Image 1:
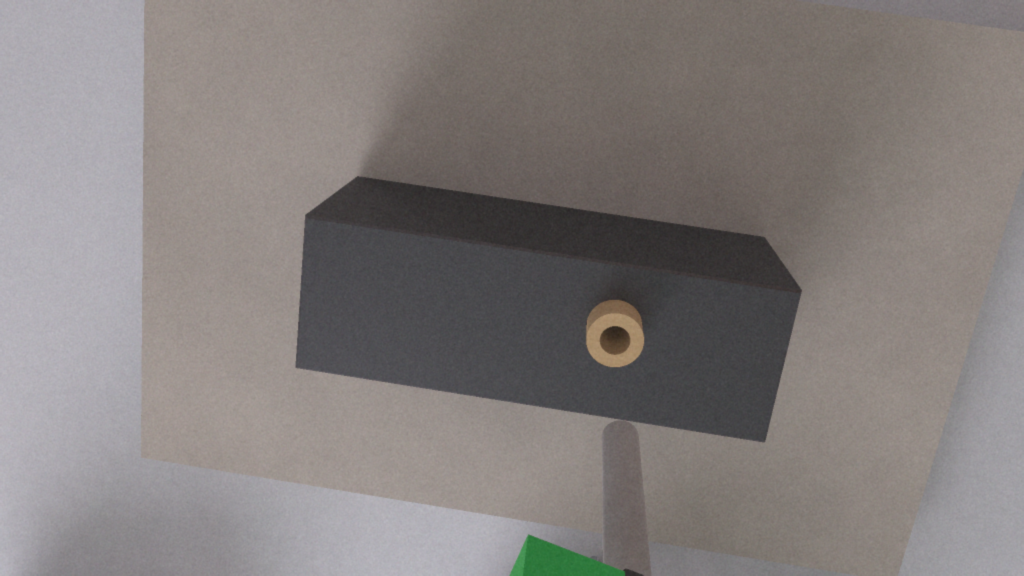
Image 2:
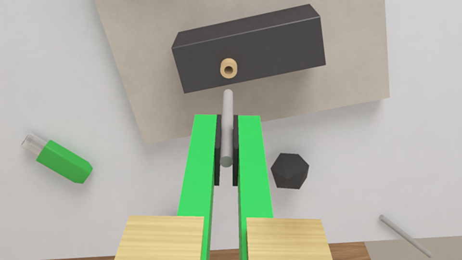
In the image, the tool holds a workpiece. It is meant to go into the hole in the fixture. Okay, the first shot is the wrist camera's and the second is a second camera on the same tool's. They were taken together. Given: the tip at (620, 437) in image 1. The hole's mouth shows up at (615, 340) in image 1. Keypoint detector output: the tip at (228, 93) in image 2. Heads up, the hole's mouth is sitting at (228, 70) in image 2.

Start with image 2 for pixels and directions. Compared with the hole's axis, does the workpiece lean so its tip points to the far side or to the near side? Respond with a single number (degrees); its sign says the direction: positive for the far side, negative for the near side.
0
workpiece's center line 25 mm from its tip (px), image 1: (625, 543)
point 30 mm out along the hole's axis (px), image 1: (619, 415)
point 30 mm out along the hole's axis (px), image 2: (228, 89)
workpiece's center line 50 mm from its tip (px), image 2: (226, 139)
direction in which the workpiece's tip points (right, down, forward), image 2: [0.00, -0.45, 0.89]
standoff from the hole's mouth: 36.5 mm
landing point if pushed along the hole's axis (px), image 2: (228, 70)
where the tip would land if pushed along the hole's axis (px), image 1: (615, 340)
